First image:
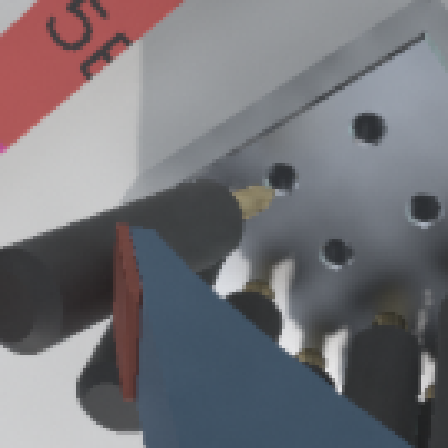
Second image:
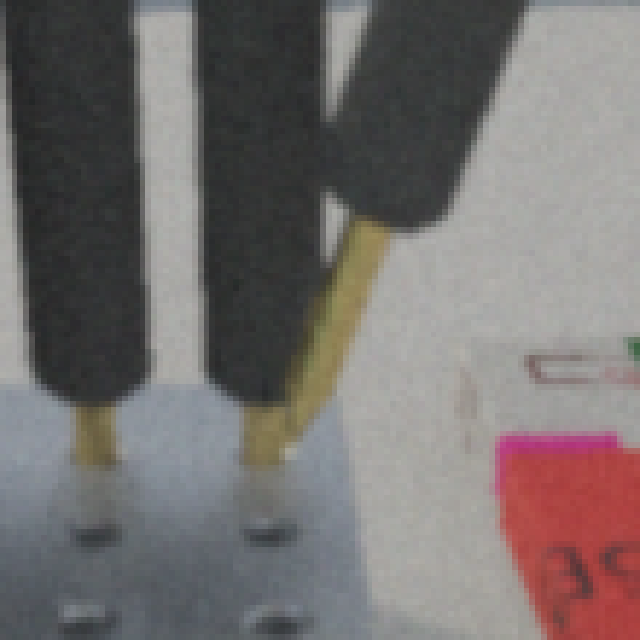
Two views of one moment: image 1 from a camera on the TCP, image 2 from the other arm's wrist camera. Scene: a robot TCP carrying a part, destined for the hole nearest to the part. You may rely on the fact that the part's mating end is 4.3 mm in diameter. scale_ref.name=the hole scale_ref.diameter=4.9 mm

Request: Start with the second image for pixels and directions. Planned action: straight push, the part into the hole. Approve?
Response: Not yet. Swing the part's tail end 19° left and 5° towards the camera, pivoting on its tip. Shift the part 1.5 mm left and 1.3 mm away from the camera. Then push it straight in.
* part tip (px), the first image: (274, 191)
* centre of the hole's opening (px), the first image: (281, 179)
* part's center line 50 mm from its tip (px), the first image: (101, 265)
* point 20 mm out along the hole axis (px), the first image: (259, 235)
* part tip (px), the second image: (287, 450)
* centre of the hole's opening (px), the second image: (271, 532)
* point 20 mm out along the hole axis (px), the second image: (269, 320)
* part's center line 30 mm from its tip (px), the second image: (410, 113)
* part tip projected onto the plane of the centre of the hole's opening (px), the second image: (287, 539)
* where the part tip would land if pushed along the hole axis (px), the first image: (283, 168)
